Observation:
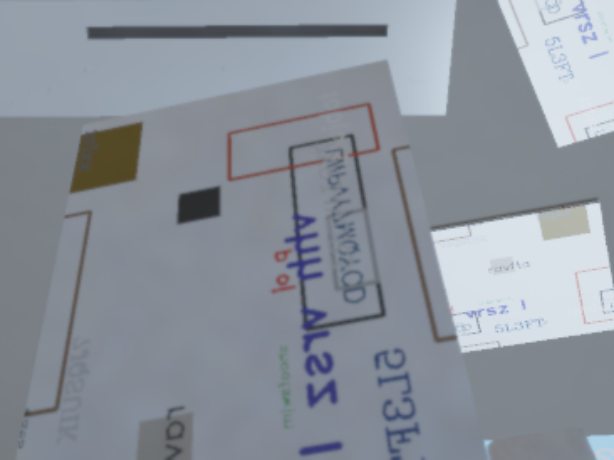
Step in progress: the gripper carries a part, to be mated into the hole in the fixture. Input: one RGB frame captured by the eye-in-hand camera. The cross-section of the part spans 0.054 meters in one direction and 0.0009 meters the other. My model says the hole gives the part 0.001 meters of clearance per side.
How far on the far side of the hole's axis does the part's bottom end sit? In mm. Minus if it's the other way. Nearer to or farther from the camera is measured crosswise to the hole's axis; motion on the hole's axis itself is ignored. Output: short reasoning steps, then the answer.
Tip at [233, 93], hole at [236, 31]
Gap along the axis ≈ 14.8 mm
Pushed straight in, it lands at [236, 38]
Its miss has a component of 7.1 px away from the camera
Scale that way ≈ 4.29 px/mm
Offset = 7.1 / 4.29 = 1.7 mm
So: 1.7

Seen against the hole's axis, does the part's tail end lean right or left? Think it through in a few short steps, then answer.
Tip at [233, 93]
50 mm back along its center line: [236, 376]
If it were straight, that would be at [217, 379]
The difference has a component of 18.1 px right
At about 8.26 px/mm, that's 18.1 / 8.26 = 2.2 mm
Its tail end leans asin(2.2 / 50) = 3° that way, so its tip points left
So: right

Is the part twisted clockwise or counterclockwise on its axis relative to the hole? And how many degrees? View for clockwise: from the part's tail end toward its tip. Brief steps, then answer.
Across its tip, its midline runs from [91, 124] to [379, 62]
Matched to the hole, that would run from [84, 99] to [382, 88]
So it's rolled about 13° counterclockwise
So: counterclockwise, 13°

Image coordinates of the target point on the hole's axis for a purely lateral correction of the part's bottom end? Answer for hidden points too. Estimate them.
[233, 86]
